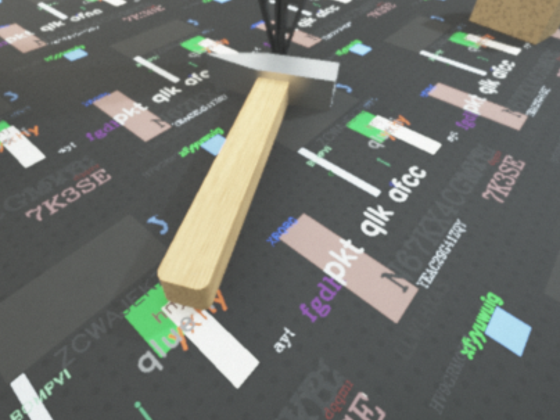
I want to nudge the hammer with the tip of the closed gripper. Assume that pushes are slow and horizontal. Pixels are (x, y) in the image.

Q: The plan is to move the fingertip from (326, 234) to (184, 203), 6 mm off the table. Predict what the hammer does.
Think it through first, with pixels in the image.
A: In the image, it goes mostly left.
The center of mass is at (278, 86). Projected to the push's height, it's at (278, 94).
The push's line passes below the center of mass.
Pushing left, below the center of mass, turns it clockwise.
Answer: It slides, and turns clockwise by about 20° (seen from above).
